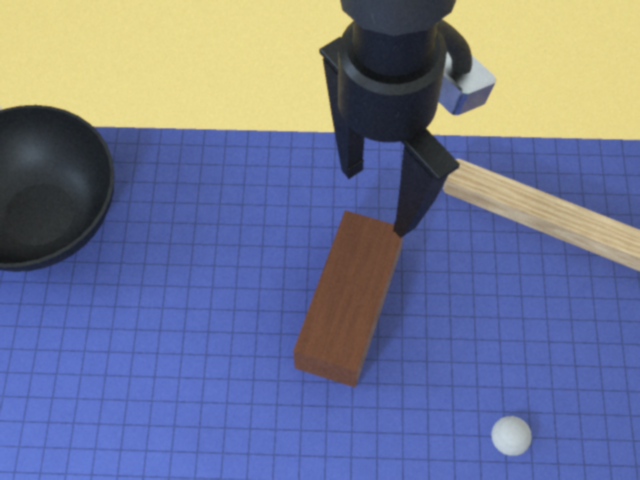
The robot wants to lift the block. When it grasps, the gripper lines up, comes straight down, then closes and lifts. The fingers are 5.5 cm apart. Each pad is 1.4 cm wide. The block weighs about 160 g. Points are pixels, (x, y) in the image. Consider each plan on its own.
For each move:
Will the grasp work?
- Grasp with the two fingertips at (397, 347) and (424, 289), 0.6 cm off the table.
No
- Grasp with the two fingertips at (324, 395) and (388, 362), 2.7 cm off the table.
No
